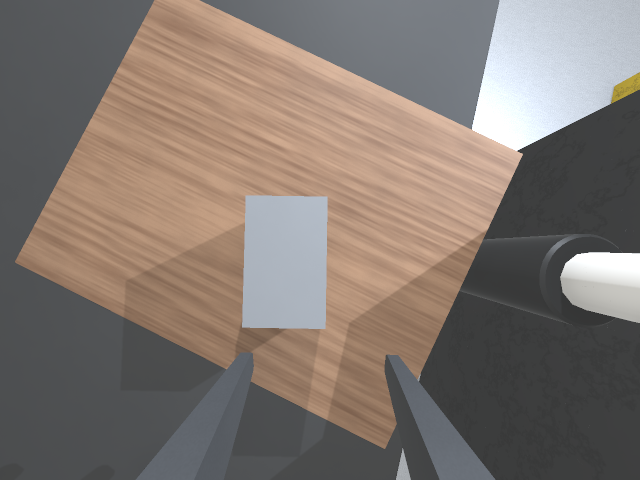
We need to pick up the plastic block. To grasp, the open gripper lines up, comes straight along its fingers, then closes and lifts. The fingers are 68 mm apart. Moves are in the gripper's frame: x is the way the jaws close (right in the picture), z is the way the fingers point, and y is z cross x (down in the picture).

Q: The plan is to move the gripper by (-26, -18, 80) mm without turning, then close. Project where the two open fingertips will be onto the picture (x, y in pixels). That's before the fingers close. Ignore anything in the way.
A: (246, 264) and (330, 265)

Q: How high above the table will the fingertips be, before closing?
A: 56 mm

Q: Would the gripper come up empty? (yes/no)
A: no

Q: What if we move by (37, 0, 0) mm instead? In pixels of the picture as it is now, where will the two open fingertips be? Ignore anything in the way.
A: (325, 360) and (457, 362)

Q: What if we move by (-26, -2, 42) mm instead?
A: (231, 309) and (331, 310)

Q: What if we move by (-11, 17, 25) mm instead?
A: (247, 349) and (354, 351)

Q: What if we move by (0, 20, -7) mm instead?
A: (252, 401) and (385, 403)
